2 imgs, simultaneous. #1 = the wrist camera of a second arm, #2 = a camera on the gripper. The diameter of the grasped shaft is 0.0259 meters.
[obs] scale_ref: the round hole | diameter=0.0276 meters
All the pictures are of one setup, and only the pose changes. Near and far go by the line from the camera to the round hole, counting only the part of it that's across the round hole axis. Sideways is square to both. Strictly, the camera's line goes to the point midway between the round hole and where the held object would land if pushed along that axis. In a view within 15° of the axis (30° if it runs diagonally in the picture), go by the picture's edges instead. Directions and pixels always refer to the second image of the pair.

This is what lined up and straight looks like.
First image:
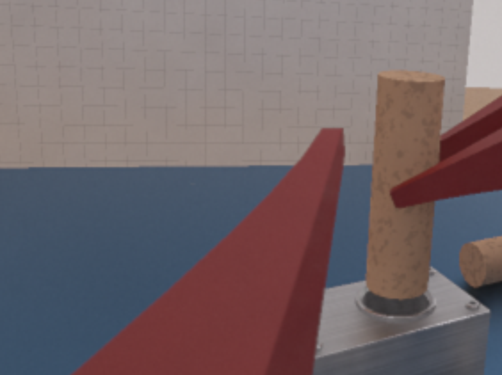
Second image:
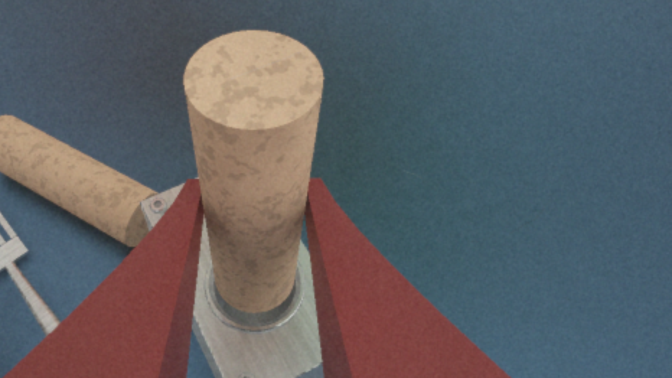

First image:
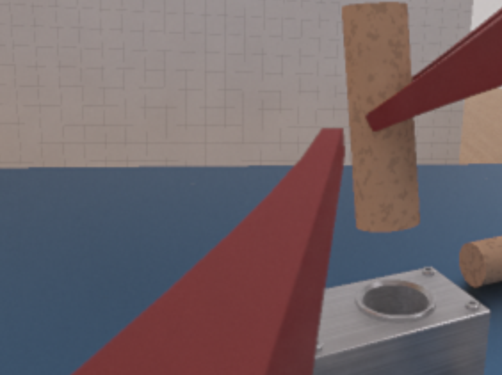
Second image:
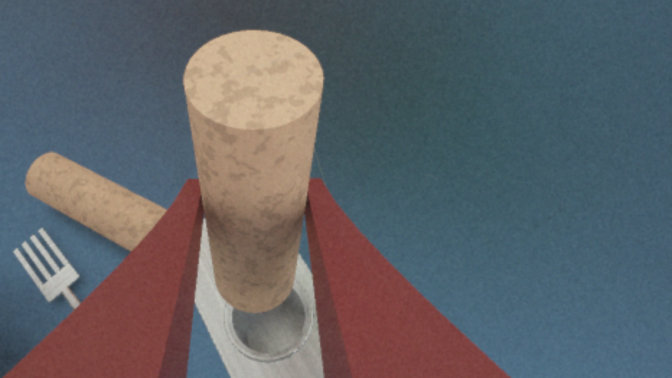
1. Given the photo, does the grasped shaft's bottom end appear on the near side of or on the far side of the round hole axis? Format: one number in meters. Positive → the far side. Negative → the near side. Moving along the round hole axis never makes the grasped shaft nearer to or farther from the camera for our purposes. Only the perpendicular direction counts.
0.0048
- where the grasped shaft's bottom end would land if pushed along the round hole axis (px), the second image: [267, 300]

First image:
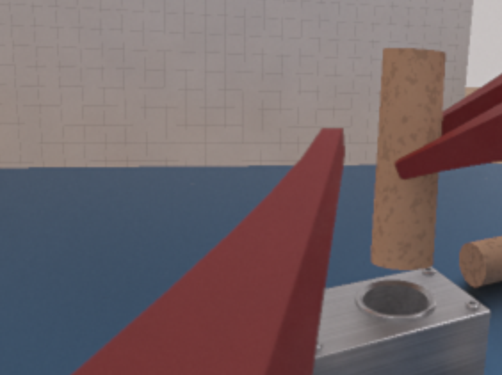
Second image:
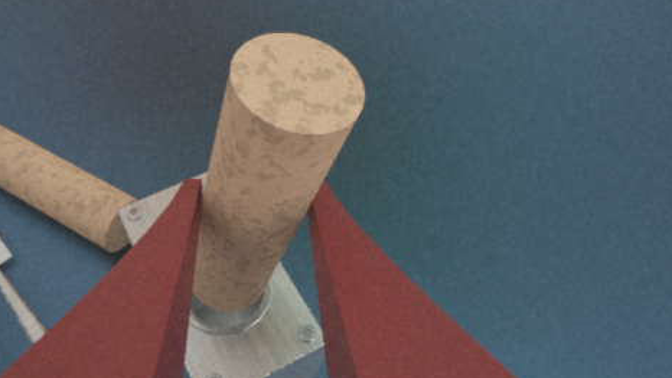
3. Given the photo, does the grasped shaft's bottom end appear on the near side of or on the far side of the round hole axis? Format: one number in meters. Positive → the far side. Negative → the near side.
-0.0018
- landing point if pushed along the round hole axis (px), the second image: [229, 290]
